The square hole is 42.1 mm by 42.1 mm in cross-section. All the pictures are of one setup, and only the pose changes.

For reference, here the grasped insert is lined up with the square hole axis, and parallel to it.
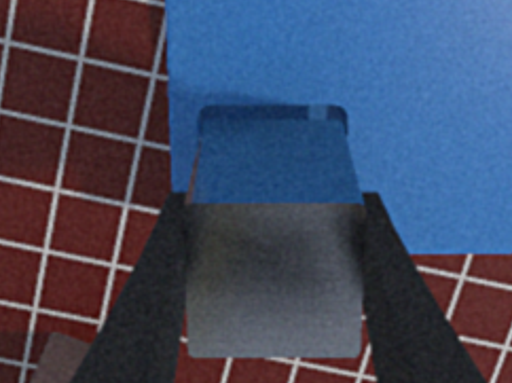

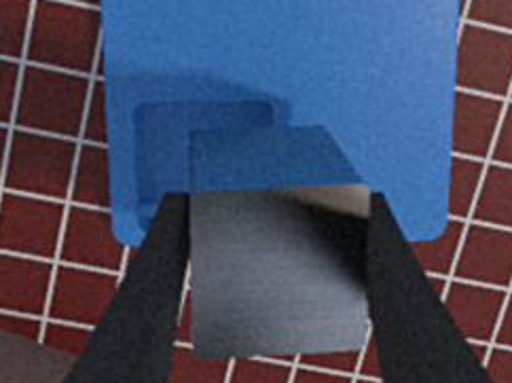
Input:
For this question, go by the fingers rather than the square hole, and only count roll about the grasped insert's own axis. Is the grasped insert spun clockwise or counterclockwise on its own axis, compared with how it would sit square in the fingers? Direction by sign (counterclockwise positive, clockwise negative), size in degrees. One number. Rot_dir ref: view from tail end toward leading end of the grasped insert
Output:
0
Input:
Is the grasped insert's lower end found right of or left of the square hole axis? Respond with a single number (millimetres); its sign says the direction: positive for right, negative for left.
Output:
15.7
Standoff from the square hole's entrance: 19.1 mm

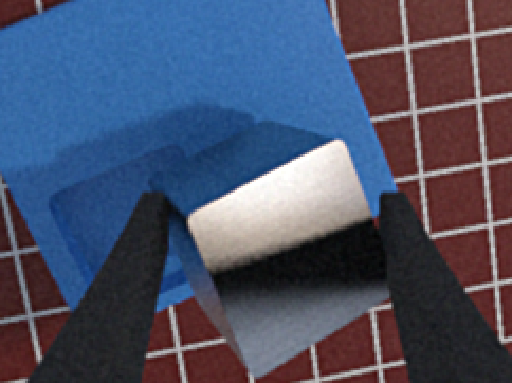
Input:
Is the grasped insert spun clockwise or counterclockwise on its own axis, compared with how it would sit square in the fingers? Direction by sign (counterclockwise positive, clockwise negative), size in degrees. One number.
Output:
22
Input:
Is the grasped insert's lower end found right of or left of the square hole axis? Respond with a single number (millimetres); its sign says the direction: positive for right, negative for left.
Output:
27.0
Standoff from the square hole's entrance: 15.4 mm

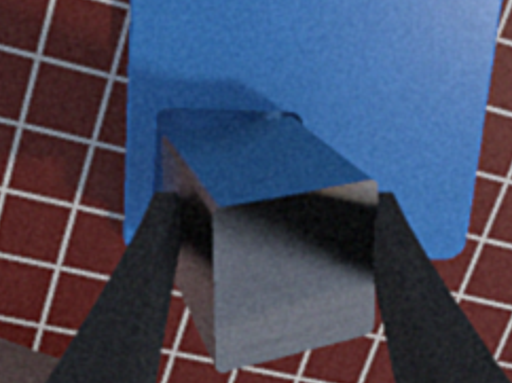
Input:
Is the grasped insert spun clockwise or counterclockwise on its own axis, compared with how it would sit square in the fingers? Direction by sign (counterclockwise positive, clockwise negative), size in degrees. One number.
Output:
0
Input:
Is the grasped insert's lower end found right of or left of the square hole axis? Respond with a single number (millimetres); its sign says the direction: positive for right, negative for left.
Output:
1.2
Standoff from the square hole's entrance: 10.8 mm

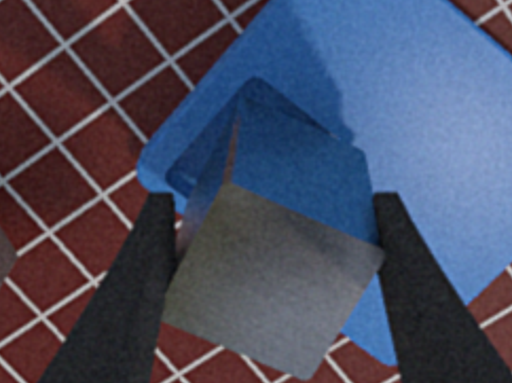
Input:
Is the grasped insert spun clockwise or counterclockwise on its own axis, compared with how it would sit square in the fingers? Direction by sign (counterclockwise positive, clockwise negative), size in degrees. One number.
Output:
-25
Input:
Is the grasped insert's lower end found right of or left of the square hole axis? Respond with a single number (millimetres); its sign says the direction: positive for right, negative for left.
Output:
3.1
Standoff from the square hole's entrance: 4.9 mm

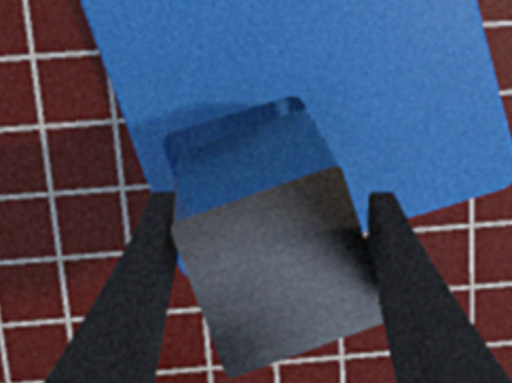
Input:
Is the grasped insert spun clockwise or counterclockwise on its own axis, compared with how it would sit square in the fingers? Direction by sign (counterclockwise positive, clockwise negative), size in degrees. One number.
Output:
18
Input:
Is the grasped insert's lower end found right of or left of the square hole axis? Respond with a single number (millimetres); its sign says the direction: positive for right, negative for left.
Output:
2.9
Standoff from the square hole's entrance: 8.5 mm
